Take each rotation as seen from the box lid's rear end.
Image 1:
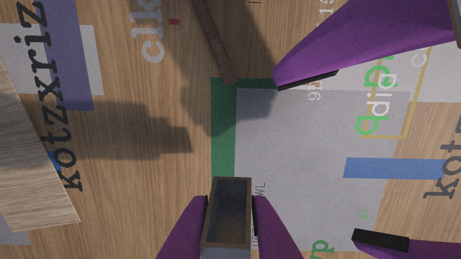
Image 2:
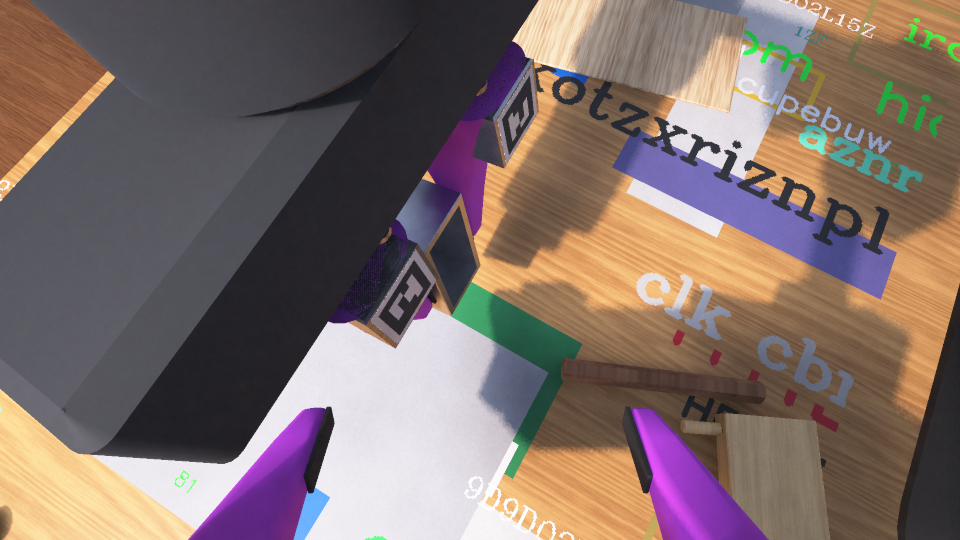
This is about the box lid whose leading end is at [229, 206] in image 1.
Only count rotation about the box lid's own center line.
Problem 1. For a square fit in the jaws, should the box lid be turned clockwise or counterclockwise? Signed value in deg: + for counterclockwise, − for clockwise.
-4.9
